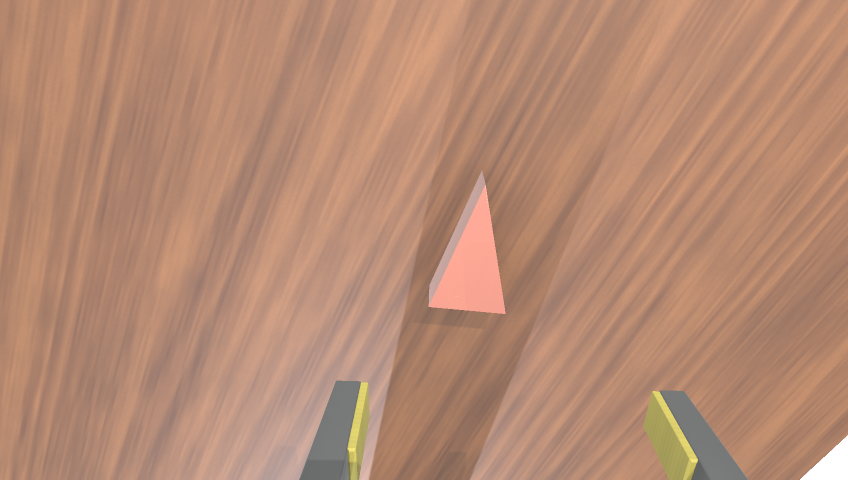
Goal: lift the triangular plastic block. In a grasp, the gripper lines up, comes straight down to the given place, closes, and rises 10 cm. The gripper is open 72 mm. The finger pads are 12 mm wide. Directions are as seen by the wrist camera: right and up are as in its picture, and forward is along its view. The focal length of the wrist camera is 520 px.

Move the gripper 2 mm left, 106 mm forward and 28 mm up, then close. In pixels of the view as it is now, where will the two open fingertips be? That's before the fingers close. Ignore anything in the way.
(389, 270) and (544, 274)

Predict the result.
It's held firmly, and lifts cleanly.

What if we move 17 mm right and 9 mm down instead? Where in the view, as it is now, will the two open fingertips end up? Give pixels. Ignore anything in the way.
(433, 433) and (711, 442)

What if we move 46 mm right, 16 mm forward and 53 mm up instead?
(533, 202) and (782, 208)

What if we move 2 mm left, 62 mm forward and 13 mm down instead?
(380, 383) and (570, 388)

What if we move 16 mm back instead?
(361, 420) and (676, 430)

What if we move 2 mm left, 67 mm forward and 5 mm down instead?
(381, 360) and (566, 366)
